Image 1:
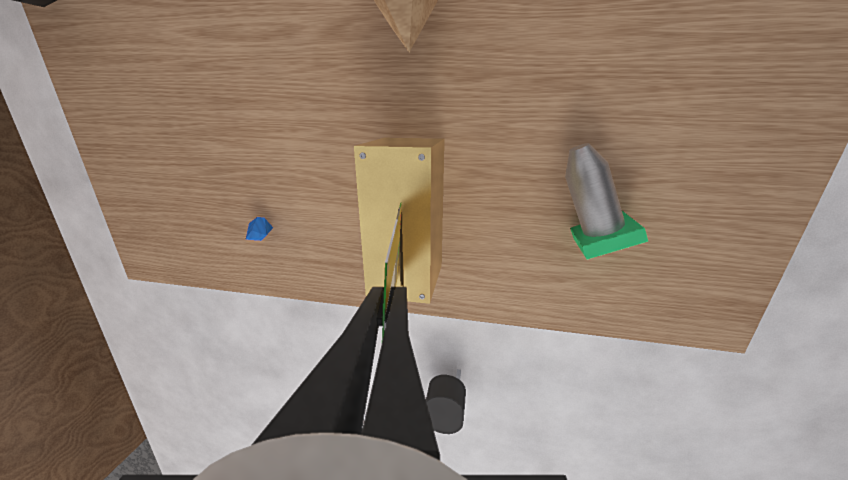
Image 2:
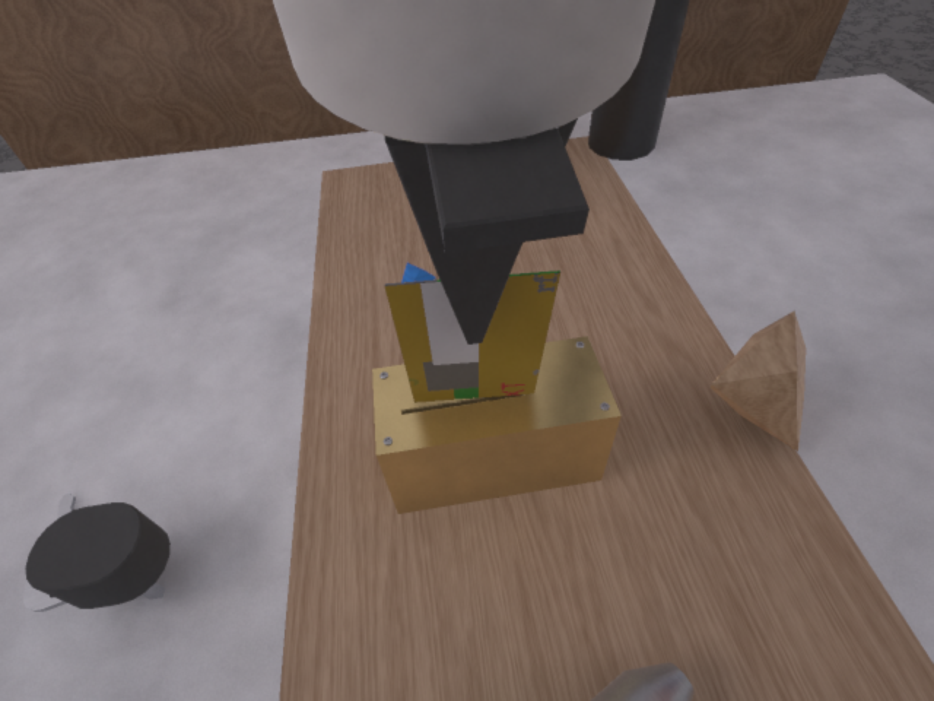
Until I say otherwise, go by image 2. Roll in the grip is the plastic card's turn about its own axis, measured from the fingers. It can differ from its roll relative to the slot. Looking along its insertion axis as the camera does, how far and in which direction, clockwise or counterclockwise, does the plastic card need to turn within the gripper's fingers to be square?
It needs to turn 5° counterclockwise in the fingers.

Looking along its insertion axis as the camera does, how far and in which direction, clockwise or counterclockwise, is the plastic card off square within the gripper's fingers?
It's 5° clockwise off square in the fingers.

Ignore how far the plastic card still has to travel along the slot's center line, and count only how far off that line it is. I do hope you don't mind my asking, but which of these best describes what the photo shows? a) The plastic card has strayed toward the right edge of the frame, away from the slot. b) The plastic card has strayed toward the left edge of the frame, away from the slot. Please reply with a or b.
a

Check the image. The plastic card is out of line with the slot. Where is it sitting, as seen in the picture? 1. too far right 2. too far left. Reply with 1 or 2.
1

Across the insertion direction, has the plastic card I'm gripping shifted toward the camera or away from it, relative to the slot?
It has shifted away from the camera.

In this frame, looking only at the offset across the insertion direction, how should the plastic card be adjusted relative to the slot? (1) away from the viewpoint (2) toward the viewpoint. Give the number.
2

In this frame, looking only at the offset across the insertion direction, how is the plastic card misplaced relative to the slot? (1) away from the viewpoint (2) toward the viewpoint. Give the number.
1

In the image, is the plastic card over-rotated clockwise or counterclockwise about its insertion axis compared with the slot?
clockwise

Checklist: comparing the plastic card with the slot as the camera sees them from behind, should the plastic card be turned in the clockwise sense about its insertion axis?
No

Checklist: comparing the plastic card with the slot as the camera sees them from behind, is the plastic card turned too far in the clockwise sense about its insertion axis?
Yes

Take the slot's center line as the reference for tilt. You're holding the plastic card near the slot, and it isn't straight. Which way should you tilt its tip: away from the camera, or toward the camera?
toward

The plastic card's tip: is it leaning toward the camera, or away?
away

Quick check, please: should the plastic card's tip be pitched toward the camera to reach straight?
Yes
